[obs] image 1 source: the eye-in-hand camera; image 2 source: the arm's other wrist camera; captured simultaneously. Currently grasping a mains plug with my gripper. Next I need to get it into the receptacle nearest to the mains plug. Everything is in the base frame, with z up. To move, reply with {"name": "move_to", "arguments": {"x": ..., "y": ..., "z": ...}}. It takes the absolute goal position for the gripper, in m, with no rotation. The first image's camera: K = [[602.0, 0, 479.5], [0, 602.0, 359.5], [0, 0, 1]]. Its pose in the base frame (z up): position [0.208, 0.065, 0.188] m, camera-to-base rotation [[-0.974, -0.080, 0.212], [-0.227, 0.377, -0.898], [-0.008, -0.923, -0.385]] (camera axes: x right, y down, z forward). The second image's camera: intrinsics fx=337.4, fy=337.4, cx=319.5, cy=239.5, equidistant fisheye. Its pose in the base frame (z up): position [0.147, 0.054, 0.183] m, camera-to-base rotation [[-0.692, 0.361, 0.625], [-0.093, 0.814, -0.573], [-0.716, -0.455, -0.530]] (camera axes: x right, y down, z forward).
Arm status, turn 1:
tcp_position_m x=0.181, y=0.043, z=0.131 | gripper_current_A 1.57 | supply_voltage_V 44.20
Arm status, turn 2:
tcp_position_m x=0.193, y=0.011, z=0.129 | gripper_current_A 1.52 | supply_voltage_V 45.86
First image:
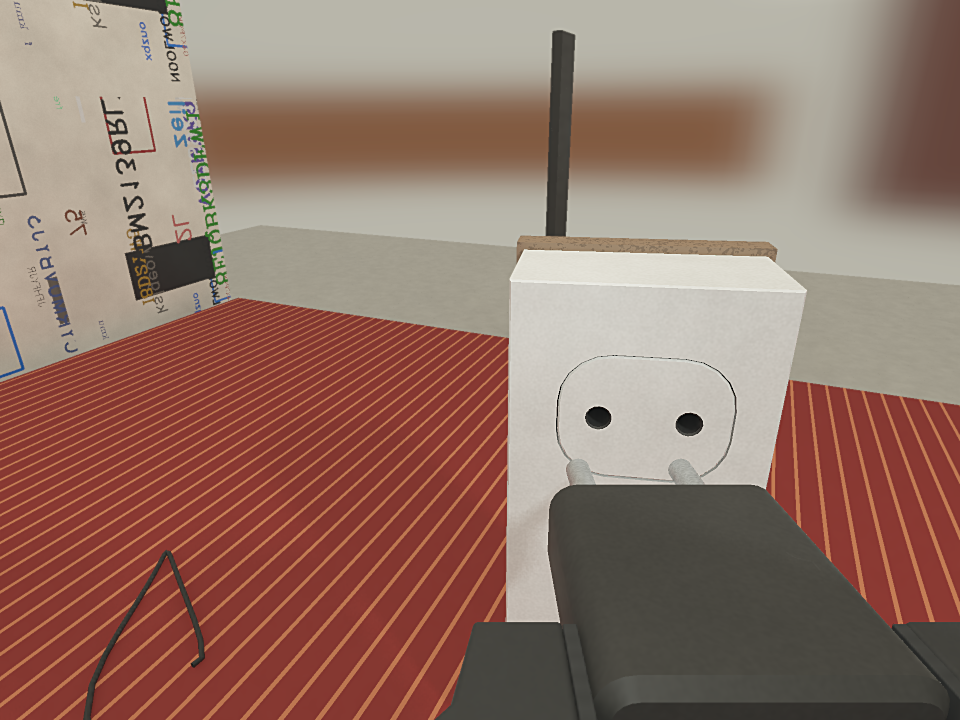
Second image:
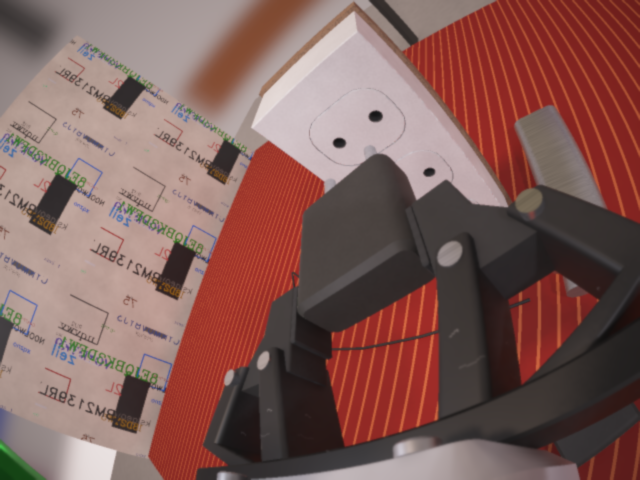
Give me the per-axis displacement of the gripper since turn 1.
x=0.012, y=-0.032, z=-0.002

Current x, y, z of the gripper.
x=0.193, y=0.011, z=0.129
